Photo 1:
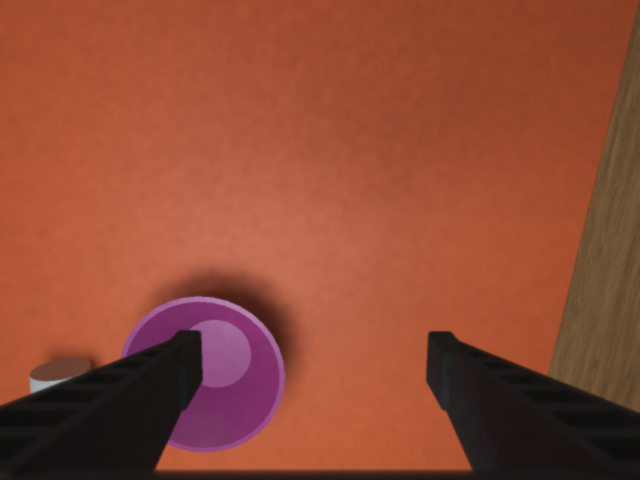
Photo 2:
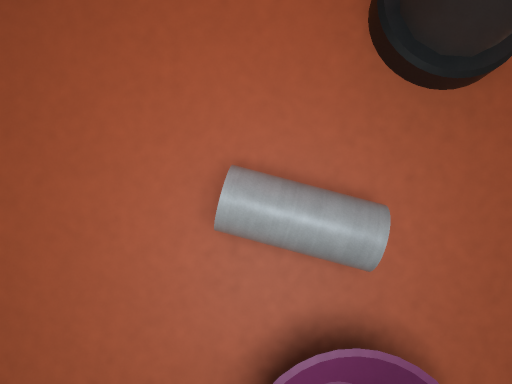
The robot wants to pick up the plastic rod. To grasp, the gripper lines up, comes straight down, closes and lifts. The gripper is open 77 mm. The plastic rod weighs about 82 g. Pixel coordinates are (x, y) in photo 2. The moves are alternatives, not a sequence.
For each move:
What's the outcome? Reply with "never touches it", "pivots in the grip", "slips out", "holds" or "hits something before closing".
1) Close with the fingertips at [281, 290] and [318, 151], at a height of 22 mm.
holds
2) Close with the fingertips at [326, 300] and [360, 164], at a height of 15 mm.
holds
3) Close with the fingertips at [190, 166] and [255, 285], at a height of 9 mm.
slips out
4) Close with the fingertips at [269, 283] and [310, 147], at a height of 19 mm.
holds
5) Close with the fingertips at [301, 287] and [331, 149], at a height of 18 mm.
holds
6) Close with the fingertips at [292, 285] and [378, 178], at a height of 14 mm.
holds
